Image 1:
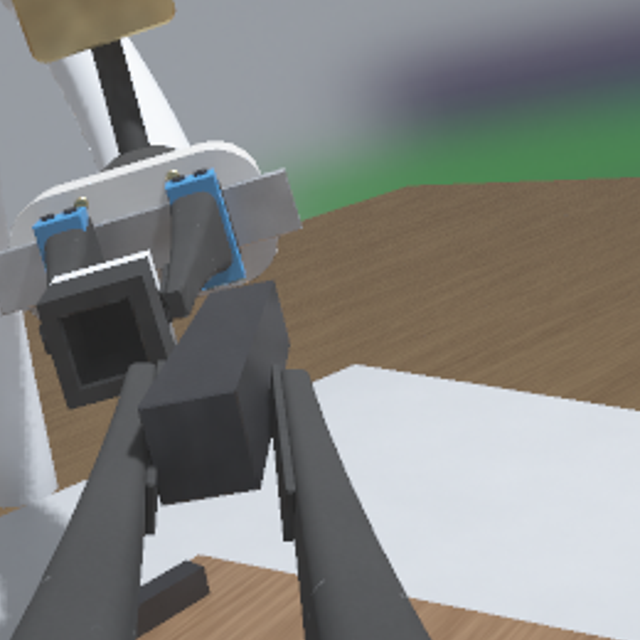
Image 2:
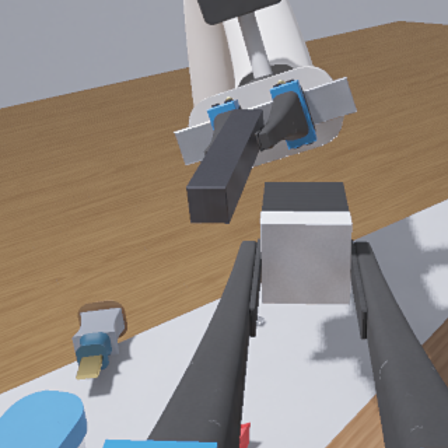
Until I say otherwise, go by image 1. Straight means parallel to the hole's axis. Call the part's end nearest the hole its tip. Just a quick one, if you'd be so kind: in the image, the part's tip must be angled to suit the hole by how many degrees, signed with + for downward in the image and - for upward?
-1.6°
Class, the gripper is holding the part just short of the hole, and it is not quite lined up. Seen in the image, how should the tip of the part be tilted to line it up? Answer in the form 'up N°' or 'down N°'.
up 1.6°
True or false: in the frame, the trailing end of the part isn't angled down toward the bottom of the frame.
True
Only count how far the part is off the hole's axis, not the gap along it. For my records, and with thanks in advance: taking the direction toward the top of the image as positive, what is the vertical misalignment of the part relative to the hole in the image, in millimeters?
+9.2 mm
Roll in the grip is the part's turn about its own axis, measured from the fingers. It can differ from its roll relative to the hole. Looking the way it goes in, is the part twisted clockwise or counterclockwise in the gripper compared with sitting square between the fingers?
It's twisted counterclockwise in the gripper.
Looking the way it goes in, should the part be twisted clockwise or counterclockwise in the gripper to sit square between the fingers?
It should be twisted clockwise in the gripper.
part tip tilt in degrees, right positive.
6.9
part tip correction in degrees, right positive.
-6.9
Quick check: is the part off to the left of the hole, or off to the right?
It's off to the right.
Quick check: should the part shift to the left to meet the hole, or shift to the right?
It should shift to the left.
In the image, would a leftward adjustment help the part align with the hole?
Yes
